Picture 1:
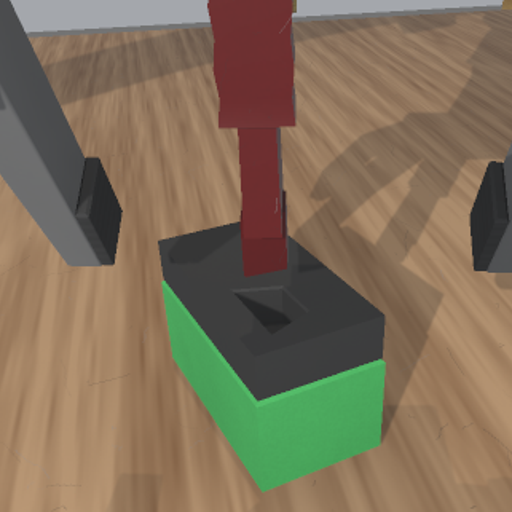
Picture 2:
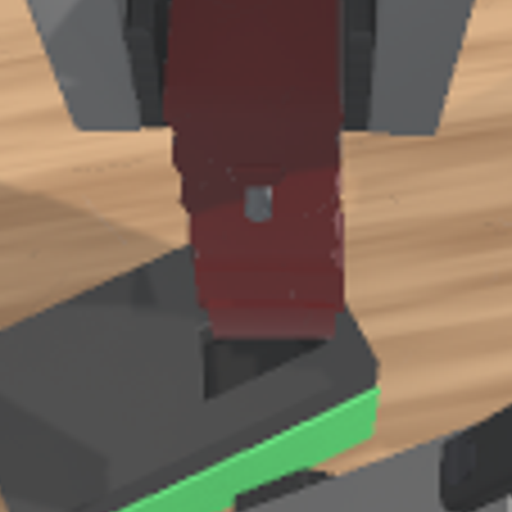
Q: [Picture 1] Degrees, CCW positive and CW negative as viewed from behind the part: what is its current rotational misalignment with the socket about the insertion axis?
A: -28.1°
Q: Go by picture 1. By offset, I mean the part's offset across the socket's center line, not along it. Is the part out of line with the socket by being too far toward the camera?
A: Yes
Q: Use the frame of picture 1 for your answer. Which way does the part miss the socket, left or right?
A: left
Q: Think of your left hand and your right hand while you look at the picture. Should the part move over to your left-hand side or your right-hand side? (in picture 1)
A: It should move over to the right-hand side.
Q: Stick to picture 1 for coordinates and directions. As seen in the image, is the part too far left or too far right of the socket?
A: Too far left
